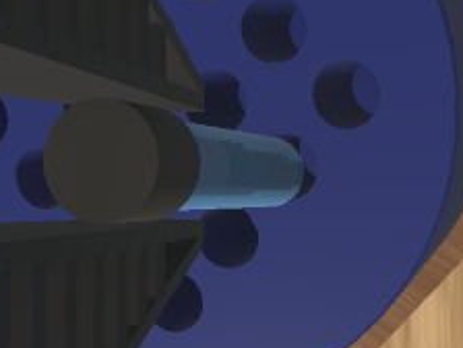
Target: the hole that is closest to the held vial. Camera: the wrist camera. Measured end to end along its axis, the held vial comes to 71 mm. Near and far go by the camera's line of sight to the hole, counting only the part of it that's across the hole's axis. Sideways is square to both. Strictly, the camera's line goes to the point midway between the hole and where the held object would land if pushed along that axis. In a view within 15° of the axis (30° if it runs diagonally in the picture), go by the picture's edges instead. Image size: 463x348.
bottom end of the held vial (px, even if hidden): (272, 172)
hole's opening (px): (284, 167)
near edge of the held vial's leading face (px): (299, 161)
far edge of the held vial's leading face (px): (244, 183)
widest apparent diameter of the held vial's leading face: 62 px
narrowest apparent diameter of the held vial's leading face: 58 px
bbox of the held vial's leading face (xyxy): [243, 141, 301, 202]
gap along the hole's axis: 0.99 cm
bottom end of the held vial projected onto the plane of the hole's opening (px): (288, 165)
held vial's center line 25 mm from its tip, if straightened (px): (224, 192)
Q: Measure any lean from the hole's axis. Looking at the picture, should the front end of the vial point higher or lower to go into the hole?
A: higher
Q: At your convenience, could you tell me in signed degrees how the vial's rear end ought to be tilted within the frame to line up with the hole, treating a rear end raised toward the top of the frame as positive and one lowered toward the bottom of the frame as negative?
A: -8°
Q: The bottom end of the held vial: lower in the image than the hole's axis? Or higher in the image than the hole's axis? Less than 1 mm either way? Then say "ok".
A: ok
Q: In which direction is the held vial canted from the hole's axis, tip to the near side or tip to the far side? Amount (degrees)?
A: 5° to the far side
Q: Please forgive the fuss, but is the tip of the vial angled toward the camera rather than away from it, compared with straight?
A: No
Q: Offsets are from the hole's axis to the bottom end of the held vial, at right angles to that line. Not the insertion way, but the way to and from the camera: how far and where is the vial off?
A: 0.7 mm too close to the camera
